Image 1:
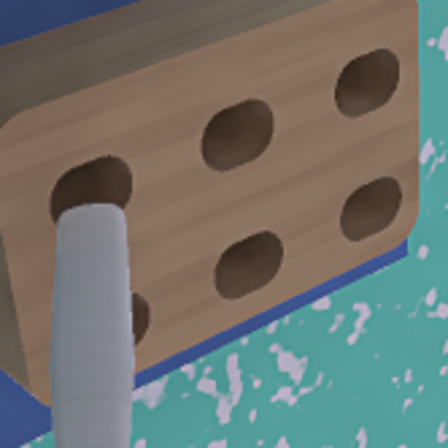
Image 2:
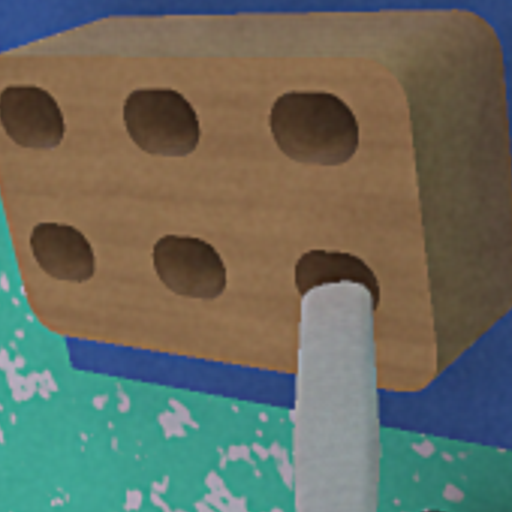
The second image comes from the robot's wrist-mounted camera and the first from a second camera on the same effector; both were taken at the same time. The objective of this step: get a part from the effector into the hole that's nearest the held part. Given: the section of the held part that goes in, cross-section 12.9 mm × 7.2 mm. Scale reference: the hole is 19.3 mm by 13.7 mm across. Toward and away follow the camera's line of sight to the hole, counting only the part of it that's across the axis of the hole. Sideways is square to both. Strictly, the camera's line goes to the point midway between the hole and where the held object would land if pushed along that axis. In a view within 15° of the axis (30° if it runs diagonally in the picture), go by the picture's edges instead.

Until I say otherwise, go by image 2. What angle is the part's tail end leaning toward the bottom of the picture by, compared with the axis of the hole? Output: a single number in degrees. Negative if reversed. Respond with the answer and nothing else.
20

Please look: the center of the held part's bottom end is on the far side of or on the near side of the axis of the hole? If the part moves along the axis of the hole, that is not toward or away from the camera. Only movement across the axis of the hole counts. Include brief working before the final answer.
Image 2: leading end at (336, 293), hole at (336, 284)
Image 1: leading end at (91, 215), hole at (92, 194)
Let g be the gap along the axis, d the offset away from image 2's camera, and s the offset downward in image 2
s ≈ 1.4 mm
In image 2 it looks 0.9 mm out along the axis: 0.66 g + 0.75 d = 0.9
In image 1 it looks 3.5 mm across the axis (down is positive): -0.98 d - 0.2 s = 3.5
Solving: g = 5.7 mm, d = -3.9 mm
So: Near side

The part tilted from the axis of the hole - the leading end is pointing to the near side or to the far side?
Far side

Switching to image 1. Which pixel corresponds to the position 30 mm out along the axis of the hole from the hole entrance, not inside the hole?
(183, 244)

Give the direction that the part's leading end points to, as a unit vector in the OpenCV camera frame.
[0.00, -0.44, 0.90]

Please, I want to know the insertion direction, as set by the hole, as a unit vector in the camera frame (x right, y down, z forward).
[-0.54, -0.34, 0.77]

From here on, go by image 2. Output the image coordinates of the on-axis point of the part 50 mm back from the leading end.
(336, 434)

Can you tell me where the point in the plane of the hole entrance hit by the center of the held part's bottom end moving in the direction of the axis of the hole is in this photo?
(353, 281)

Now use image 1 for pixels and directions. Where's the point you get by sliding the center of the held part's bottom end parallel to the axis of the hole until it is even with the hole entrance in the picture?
(75, 205)

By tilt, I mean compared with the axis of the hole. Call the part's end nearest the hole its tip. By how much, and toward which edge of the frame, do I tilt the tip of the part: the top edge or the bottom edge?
20° toward the bottom edge

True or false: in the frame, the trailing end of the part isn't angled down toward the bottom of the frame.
False

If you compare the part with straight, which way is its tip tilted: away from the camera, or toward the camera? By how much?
Away from the camera, 26 degrees

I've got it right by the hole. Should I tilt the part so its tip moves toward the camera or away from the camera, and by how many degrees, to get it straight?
Tip toward the camera, 26°
